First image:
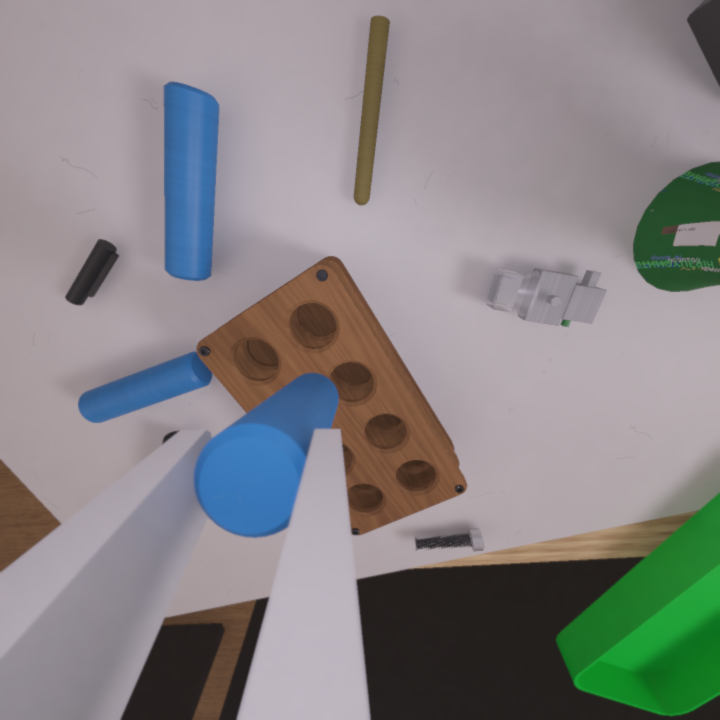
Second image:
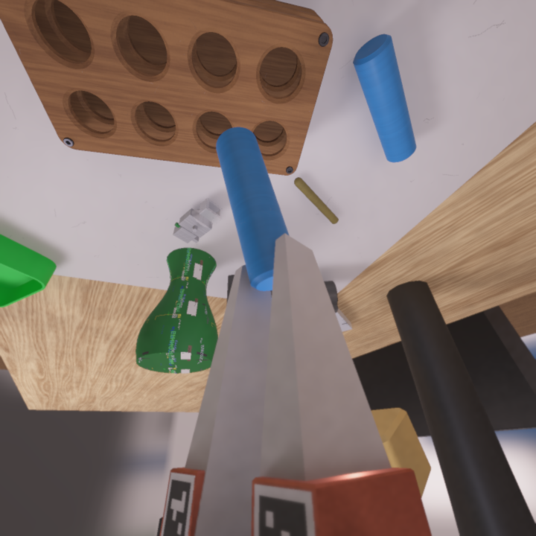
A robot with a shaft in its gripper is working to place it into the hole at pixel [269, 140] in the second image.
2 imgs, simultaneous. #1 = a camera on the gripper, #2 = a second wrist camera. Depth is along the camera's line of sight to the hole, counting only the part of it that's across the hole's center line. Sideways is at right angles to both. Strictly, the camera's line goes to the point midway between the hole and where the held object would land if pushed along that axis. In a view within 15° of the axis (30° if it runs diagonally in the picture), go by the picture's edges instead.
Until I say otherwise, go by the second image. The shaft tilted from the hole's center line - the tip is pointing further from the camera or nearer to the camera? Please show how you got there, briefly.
Tip at [235, 143]
50 mm back along its center line: [258, 217]
If it were straight, that would be at [233, 201]
The difference has a component of 20.4 px further from the camera
At about 1.73 px/mm, that's 20.4 / 1.73 = 11.8 mm
Its tail end leans asin(11.8 / 50) = 14° that way, so its tip points nearer to the camera
Answer: Nearer
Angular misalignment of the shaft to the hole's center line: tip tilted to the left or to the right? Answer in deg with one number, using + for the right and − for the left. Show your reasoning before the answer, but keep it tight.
Tip at [235, 143]
50 mm back along its center line: [258, 217]
If it were straight, that would be at [233, 201]
The difference has a component of 22.7 px to the right
At about 2.2 px/mm, that's 22.7 / 2.2 = 10.3 mm
Its tail end leans asin(10.3 / 50) = 12° that way, so its tip points to the left
Answer: -12
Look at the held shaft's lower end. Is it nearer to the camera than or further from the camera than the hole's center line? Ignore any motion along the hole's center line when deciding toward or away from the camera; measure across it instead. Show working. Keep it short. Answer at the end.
The second image: tip at [235, 143], hole at [269, 140]
The first image: tip at [313, 397], hole at [311, 327]
Let g be the gap along the axis, d the offset away from the second image's camera, and s the offset to the right in the second image
s ≈ -20.3 mm
In the second image it looks -1.3 mm out along the axis: 0.45 g + 0.89 d + 0.11 s = -1.3
In the first image it looks 26.2 mm out along the axis: 0.35 g - 0.9 d - 0.27 s = 26.2
Solving: g = 26.9 mm, d = -12.6 mm
Answer: Nearer
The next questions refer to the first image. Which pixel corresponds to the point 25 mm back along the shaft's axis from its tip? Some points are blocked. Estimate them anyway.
[303, 411]
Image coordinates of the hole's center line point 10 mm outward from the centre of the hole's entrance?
[308, 334]
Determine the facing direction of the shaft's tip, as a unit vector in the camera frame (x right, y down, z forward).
[0.00, -0.08, 1.00]
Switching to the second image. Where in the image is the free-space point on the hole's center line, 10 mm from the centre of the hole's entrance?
[270, 148]
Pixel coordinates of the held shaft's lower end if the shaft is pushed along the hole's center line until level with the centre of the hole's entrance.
[236, 121]
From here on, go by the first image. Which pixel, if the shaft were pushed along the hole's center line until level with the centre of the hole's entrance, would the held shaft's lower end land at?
[322, 371]
